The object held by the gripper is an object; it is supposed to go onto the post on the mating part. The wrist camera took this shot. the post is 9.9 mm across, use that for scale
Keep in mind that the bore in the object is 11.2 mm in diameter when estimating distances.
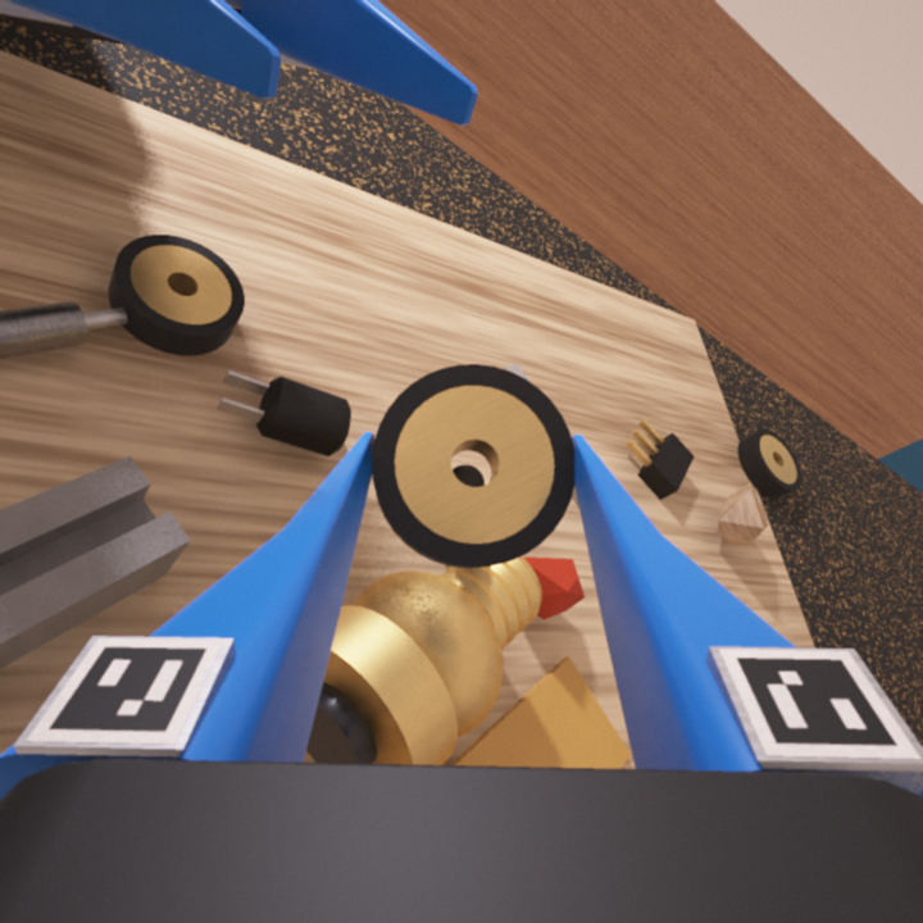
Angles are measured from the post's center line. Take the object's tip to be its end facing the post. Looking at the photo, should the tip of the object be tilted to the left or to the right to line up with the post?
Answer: To the right.
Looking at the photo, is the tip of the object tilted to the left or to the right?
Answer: To the left.
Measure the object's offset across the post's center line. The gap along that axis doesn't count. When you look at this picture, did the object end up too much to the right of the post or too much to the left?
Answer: right
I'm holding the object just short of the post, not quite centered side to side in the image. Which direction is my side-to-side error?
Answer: Rightward.
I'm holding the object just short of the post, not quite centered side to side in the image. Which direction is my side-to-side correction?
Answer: Leftward.
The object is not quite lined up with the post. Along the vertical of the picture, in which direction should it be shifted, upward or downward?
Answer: Downward
